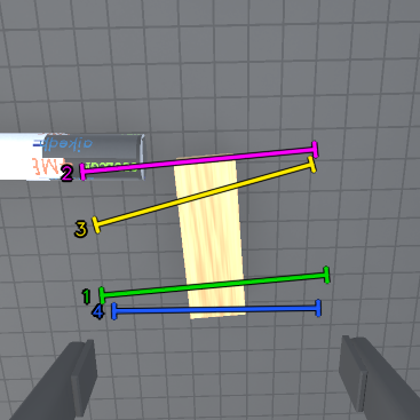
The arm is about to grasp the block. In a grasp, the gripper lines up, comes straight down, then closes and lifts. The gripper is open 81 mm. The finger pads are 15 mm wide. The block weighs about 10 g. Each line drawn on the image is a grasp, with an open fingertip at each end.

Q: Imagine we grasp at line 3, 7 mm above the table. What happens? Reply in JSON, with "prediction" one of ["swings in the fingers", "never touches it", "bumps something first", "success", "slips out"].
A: {"prediction": "success"}
